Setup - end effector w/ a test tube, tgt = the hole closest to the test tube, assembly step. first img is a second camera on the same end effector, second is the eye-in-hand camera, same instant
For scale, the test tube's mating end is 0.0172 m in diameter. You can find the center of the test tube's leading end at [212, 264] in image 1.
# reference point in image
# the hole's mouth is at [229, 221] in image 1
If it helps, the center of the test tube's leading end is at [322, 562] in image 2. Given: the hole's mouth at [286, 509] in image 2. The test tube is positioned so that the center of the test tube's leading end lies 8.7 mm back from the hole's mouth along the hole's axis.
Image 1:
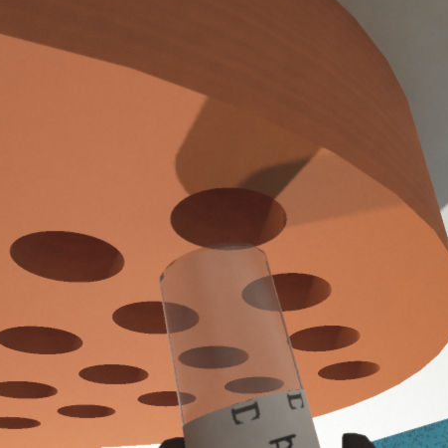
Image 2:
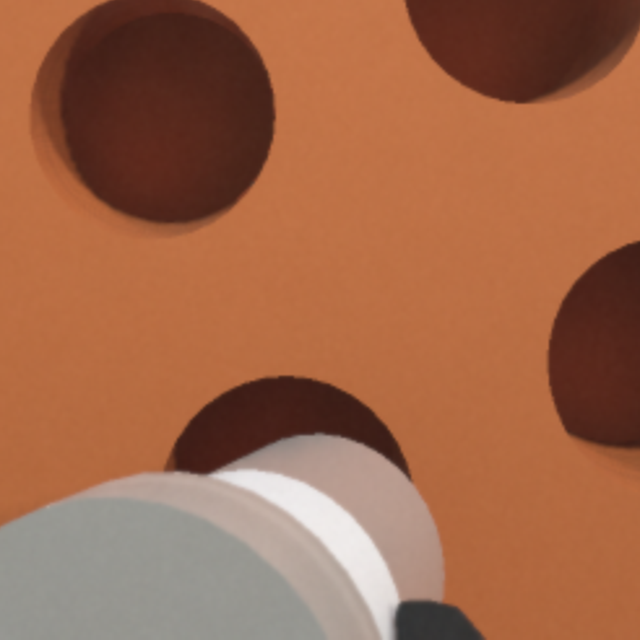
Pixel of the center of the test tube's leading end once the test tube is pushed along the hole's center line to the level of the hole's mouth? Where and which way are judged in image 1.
[214, 218]

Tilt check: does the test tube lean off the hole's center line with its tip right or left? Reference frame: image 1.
left

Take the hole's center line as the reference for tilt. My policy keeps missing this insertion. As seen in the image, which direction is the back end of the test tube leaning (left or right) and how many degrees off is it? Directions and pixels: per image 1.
Right, 13 degrees

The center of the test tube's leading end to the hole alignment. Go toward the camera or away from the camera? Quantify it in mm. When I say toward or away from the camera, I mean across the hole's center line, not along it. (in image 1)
away, 1 mm

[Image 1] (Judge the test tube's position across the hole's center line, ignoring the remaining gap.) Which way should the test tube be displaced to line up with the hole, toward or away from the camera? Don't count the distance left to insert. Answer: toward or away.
away

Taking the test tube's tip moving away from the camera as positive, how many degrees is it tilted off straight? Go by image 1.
-6°

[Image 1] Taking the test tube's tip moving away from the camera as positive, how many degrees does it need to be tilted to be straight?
6°

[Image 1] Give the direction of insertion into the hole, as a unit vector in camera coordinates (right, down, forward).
[-0.06, -0.79, 0.61]

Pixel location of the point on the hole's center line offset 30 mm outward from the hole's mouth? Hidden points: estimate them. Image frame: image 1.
[227, 410]

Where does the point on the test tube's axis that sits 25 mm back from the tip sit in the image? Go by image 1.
[250, 435]

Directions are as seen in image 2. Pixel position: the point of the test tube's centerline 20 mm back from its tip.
[256, 631]

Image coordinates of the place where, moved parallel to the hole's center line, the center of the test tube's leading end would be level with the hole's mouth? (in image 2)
[318, 526]
